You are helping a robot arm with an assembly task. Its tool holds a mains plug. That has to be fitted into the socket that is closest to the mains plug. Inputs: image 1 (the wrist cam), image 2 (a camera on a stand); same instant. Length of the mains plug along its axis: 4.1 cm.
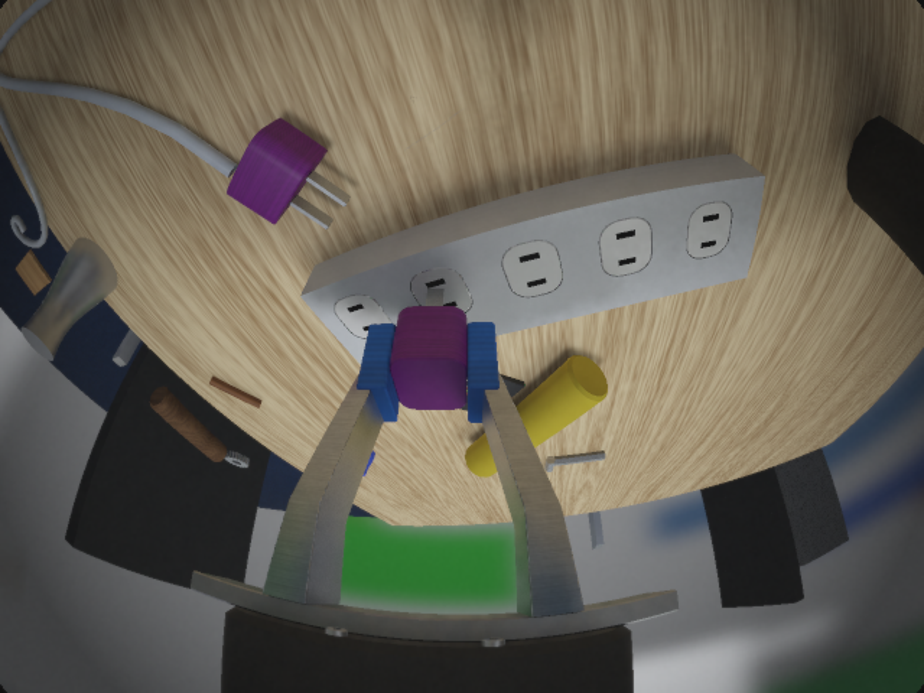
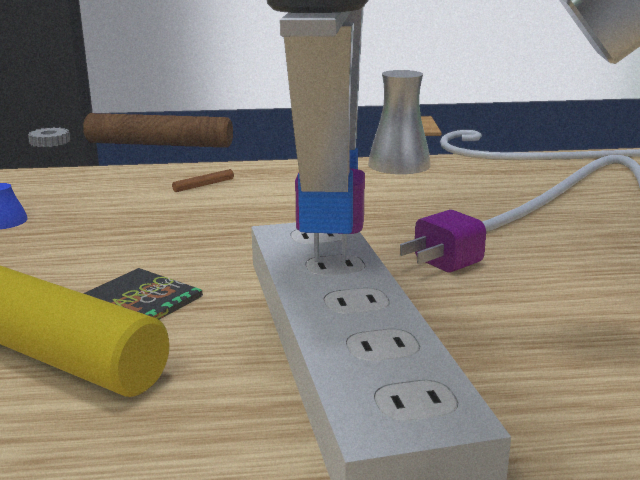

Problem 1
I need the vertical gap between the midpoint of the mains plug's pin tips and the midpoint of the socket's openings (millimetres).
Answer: 1.2 mm
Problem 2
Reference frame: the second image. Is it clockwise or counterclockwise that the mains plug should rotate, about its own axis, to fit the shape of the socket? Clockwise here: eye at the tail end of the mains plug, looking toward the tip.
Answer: counterclockwise
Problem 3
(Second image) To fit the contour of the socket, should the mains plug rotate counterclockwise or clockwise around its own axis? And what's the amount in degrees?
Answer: counterclockwise, 19 degrees
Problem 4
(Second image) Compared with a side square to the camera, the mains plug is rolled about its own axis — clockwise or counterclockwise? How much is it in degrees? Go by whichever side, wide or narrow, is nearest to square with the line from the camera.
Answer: clockwise, 6 degrees
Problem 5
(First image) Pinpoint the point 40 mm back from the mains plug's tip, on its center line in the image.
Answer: (430, 385)
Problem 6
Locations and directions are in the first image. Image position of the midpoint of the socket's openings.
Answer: (441, 294)
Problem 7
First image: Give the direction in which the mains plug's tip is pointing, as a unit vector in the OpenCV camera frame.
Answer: [0.01, -0.76, 0.65]
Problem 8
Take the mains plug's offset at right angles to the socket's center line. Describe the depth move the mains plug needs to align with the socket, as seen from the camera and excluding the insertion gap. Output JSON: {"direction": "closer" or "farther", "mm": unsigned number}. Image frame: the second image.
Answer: {"direction": "closer", "mm": 2.3}
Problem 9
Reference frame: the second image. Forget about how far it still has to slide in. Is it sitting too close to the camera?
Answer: No
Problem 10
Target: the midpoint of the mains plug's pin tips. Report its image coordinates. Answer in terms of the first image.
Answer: (436, 301)
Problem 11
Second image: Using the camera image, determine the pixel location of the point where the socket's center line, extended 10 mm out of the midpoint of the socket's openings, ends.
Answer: (335, 244)
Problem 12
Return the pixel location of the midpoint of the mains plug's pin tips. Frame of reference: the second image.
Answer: (330, 260)
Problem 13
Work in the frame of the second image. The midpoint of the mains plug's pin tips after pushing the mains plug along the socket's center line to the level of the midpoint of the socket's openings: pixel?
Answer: (330, 262)
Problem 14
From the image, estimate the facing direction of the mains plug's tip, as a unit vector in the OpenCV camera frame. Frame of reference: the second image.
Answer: [0.00, 0.92, 0.39]
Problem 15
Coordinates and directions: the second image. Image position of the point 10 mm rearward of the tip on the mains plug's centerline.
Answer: (330, 240)
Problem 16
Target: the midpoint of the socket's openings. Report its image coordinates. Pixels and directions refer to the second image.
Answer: (335, 264)
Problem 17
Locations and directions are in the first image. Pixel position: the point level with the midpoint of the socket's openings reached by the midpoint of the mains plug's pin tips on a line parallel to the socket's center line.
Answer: (437, 299)
